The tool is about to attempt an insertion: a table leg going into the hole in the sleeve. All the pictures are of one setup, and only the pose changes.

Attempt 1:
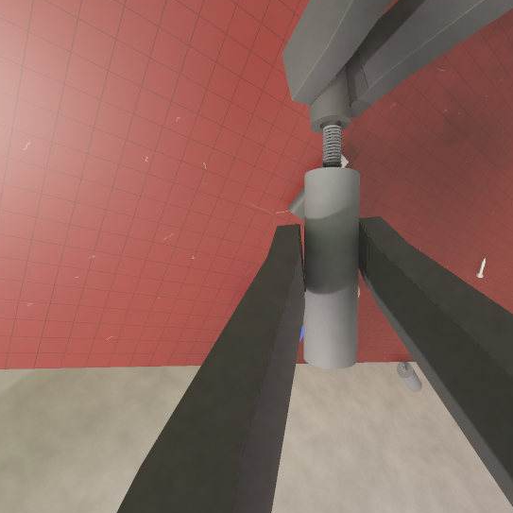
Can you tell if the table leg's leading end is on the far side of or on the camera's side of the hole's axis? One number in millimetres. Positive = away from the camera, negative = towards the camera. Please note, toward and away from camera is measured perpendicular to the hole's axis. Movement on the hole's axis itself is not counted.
-1
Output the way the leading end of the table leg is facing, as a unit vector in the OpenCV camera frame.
[0.02, -1.00, 0.05]

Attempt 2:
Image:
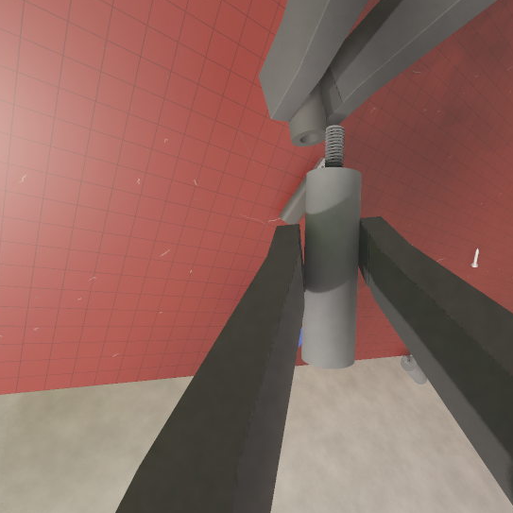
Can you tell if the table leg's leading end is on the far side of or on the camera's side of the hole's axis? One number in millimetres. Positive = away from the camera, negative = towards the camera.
-6
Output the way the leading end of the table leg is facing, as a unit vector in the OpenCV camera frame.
[0.04, -1.00, 0.05]

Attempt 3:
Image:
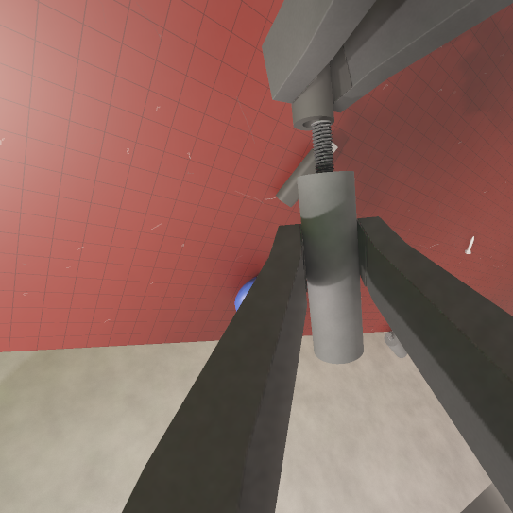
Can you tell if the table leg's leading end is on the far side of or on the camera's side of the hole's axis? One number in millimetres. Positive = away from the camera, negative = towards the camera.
-7
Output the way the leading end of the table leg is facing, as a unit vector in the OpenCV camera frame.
[-0.09, -0.99, -0.14]
